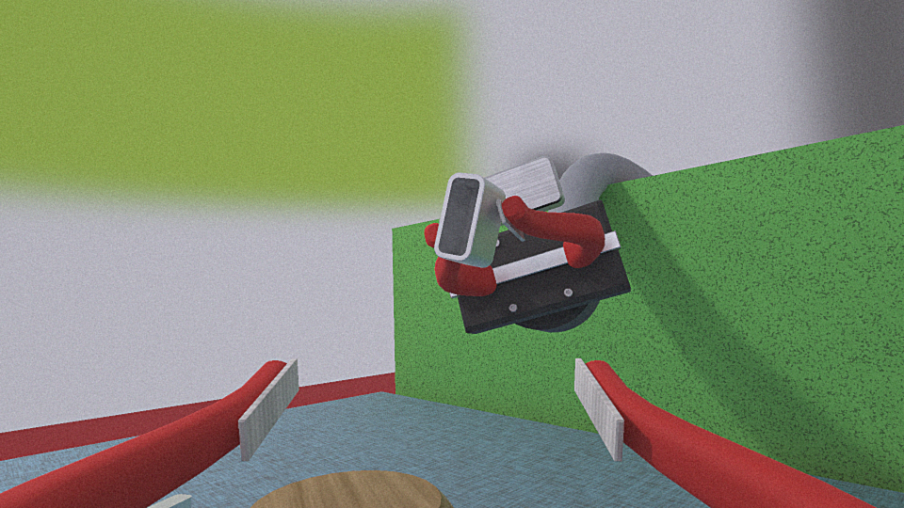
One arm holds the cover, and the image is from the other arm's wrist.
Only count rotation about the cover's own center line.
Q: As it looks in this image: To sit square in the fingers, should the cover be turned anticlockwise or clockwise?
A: Anticlockwise

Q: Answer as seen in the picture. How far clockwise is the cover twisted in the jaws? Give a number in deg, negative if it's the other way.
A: 28

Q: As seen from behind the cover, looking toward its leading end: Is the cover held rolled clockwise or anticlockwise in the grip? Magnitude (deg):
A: 28 degrees anticlockwise

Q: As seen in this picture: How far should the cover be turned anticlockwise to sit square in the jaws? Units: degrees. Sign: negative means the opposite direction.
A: 28
